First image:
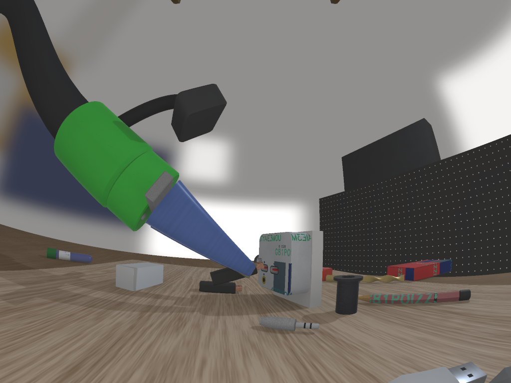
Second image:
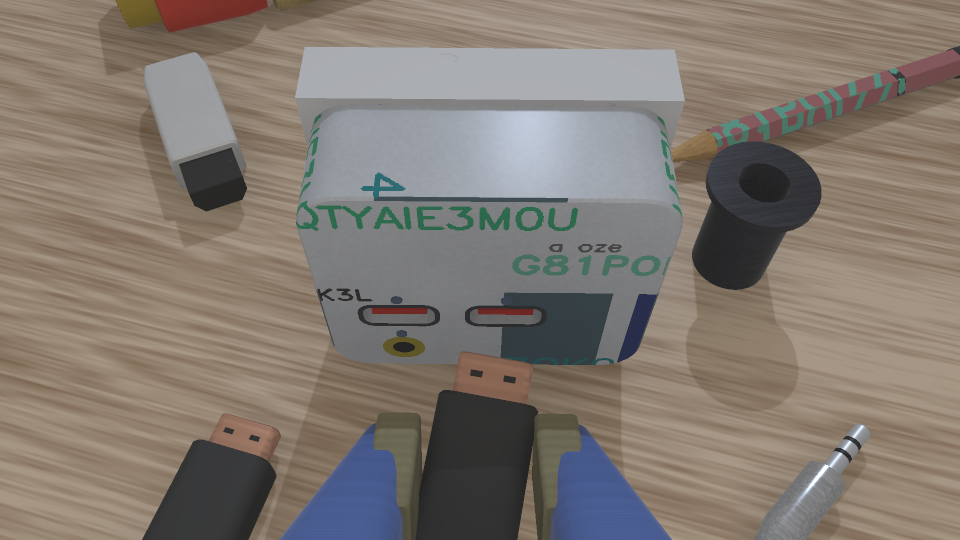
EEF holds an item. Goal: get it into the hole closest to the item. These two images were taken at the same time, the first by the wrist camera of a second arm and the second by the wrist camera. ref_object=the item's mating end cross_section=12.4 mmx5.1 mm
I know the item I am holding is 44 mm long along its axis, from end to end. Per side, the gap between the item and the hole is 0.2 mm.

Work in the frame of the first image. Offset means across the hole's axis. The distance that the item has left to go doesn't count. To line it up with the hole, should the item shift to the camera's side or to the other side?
the camera's side

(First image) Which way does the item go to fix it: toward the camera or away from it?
Toward the camera, 1.2 mm.

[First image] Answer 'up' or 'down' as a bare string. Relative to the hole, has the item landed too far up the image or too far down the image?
up

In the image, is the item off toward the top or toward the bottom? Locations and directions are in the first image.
Top

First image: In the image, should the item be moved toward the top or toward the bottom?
Bottom

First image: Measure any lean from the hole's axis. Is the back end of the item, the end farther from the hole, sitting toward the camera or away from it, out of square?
Away from it

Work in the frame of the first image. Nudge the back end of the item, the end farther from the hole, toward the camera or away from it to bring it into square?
Toward the camera

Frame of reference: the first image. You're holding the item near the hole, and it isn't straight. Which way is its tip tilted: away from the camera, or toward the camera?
toward

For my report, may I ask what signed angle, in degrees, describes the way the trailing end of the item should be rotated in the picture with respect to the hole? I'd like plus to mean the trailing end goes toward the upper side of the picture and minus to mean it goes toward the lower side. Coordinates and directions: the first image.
+17°

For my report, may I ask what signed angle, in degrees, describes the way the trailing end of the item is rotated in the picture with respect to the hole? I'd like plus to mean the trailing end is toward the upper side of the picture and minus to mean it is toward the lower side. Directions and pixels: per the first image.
-17°

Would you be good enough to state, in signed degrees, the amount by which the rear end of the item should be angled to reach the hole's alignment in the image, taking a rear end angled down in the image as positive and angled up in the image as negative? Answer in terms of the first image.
-17°
